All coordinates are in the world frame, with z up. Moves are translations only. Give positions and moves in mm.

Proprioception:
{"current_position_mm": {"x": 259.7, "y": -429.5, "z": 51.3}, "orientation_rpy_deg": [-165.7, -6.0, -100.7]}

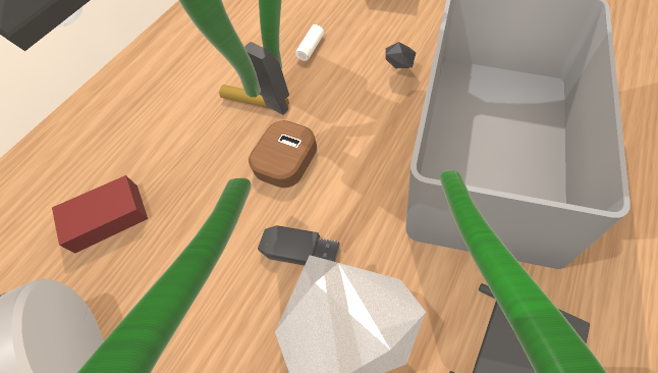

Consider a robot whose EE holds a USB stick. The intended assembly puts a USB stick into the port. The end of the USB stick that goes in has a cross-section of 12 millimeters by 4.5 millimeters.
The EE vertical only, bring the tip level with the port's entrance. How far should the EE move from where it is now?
{"x": 0.0, "y": 0.0, "z": -40.4}
